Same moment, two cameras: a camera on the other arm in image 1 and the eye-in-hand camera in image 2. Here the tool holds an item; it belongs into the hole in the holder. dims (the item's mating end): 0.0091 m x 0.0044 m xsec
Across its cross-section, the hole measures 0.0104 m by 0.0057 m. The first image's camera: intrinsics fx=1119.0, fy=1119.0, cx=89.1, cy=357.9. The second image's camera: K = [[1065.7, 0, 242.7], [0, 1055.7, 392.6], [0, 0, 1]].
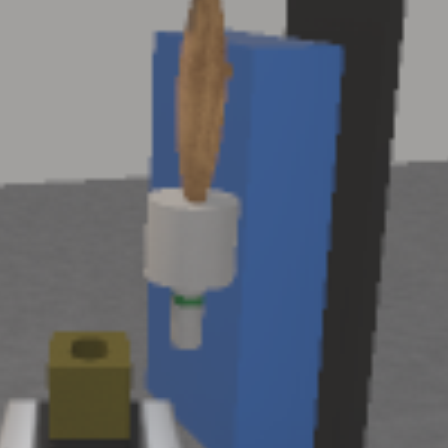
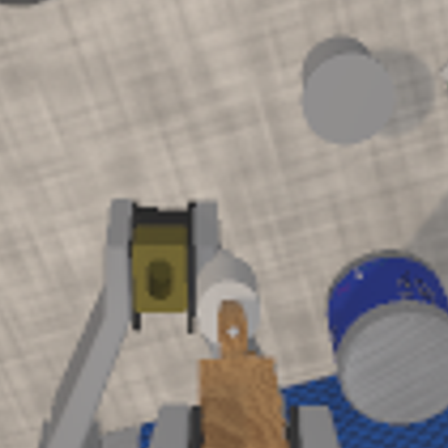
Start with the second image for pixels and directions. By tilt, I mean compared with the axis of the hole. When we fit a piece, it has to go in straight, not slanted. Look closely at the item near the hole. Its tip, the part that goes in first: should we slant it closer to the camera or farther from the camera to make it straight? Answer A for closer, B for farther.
B

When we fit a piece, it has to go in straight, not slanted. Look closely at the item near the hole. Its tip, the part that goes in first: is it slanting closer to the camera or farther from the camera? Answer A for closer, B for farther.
A

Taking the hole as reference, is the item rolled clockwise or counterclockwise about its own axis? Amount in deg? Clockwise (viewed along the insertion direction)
Hard to tell from this view: probably between 7° clockwise and 22° counterclockwise. I'd look again from closer, or from another side.

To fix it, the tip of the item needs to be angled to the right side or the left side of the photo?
It needs to be angled to the right side.

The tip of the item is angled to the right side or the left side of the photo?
It is angled to the left side.

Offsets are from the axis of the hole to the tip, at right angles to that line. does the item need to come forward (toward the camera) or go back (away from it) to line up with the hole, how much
back, 3.9 mm

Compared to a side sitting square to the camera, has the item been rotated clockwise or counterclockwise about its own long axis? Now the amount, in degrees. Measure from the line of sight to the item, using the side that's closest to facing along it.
Unclear from this view: probably between 17° clockwise and 11° counterclockwise. A closer look or another angle would help.
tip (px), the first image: (184, 339)
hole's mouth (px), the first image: (89, 348)
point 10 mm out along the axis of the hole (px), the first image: (89, 284)
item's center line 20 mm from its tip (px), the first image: (192, 211)
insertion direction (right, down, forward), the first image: [0.00, 0.95, 0.32]
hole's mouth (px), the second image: (160, 279)
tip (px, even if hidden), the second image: (224, 266)
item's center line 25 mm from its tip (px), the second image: (229, 321)
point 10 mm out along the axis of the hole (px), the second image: (158, 299)
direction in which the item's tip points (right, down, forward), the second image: [-0.06, -0.55, 0.83]
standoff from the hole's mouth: 0.3 mm
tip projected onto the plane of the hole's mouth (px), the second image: (224, 266)
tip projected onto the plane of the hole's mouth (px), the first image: (184, 341)

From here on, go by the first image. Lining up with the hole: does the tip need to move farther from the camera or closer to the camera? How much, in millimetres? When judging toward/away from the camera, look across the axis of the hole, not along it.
4.1 mm closer

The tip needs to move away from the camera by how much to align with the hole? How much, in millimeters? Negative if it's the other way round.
-4.1
